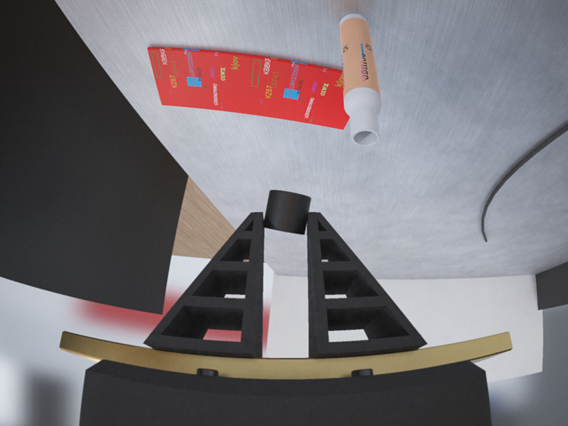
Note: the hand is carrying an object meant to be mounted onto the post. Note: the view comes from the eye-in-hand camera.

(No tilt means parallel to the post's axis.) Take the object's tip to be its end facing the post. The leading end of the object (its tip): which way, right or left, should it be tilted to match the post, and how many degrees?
Left, 8°
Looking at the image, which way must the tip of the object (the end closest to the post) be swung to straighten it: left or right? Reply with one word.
left
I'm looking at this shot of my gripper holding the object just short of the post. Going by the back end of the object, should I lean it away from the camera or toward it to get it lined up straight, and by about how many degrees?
Toward the camera, 19°
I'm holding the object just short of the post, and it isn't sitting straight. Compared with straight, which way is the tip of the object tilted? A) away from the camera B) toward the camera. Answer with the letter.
B
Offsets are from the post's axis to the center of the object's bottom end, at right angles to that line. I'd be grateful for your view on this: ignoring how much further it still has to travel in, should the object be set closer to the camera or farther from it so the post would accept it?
closer
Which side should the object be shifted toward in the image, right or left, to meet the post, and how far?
Right, 25.6 mm
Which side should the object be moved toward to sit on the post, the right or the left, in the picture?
right
